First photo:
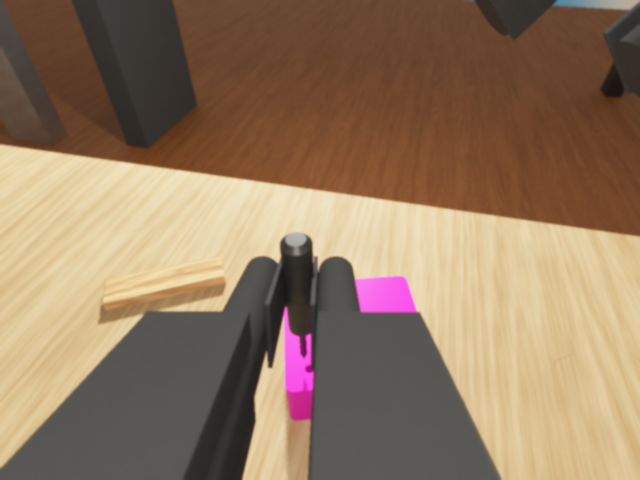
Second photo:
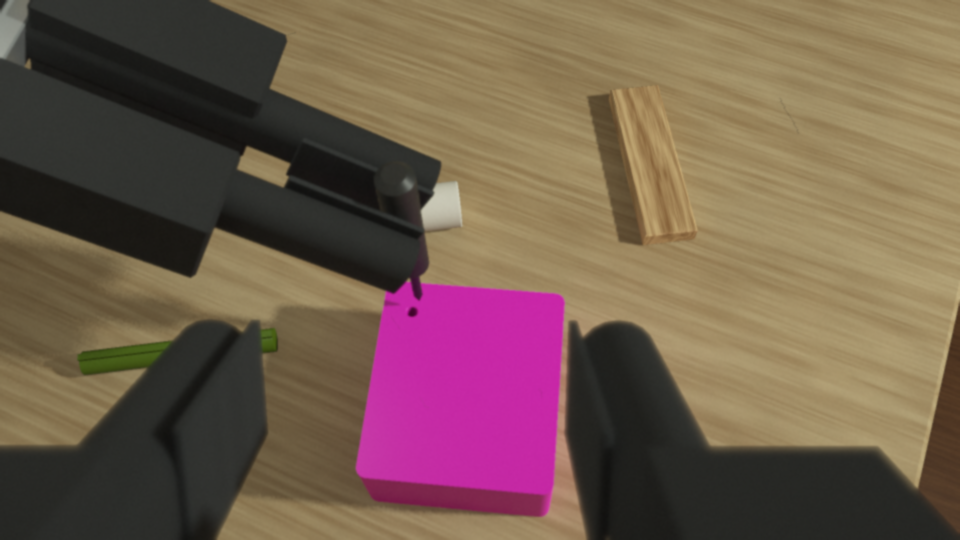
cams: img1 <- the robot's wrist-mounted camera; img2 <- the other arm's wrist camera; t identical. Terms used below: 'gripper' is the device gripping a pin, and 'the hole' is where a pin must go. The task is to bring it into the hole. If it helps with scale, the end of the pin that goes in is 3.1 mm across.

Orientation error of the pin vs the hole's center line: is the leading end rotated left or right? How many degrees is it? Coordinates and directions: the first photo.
0°
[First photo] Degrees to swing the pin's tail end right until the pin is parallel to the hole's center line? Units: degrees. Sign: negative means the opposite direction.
0
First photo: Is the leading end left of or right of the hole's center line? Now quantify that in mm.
Left, 2.0 mm
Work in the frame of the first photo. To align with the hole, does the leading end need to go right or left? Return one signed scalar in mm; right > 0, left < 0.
+2.0
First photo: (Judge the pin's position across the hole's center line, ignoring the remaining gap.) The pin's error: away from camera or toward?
Away from the camera.
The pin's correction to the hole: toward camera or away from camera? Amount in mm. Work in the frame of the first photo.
Toward camera, 2.5 mm.
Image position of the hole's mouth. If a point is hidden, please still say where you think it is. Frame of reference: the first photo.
(309, 368)
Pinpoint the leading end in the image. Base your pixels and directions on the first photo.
(304, 358)
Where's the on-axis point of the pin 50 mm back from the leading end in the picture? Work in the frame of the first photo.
(298, 284)
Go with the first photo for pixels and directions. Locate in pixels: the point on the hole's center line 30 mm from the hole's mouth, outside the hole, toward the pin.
(307, 330)
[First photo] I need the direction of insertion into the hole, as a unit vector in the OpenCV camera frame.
[-0.01, 0.74, 0.68]
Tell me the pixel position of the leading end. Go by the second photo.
(419, 300)
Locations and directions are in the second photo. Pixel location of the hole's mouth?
(412, 311)
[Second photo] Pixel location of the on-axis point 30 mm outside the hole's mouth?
(402, 268)
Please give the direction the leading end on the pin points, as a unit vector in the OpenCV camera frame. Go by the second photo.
[0.03, 0.47, 0.88]
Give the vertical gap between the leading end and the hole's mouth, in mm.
4.6 mm
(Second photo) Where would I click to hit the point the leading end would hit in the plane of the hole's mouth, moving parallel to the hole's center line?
(420, 306)
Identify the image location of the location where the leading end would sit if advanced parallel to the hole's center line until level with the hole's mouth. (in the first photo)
(304, 363)
